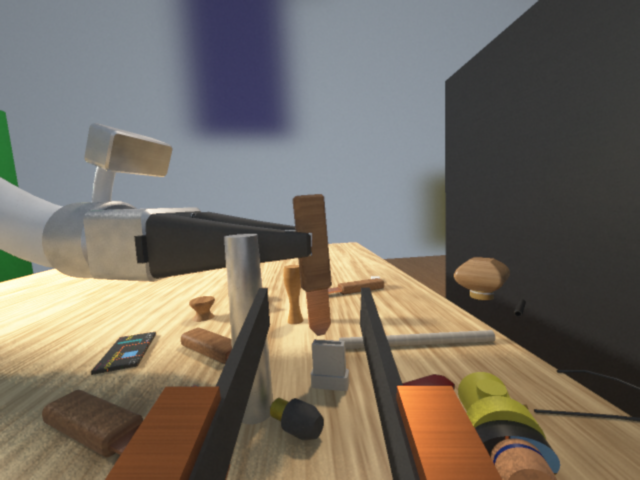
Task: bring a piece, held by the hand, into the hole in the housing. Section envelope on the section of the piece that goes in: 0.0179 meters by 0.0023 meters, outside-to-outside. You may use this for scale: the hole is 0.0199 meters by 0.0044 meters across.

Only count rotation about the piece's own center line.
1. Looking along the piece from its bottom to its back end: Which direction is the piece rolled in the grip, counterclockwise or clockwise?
Clockwise
